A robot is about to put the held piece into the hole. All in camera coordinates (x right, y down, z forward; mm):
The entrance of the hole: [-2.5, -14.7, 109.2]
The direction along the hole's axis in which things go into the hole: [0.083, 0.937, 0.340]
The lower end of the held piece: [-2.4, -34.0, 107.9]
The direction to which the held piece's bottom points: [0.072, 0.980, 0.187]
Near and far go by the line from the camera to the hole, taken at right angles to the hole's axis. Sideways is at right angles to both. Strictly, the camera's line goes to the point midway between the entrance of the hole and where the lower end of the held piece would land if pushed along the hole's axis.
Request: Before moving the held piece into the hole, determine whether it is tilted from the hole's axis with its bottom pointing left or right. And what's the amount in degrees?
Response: 1 degree left
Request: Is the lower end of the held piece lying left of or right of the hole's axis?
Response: Right
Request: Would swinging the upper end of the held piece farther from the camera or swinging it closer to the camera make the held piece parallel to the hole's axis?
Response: Closer
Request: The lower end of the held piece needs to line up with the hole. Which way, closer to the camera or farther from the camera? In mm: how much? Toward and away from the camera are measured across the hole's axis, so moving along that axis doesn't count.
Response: 5.3 mm closer
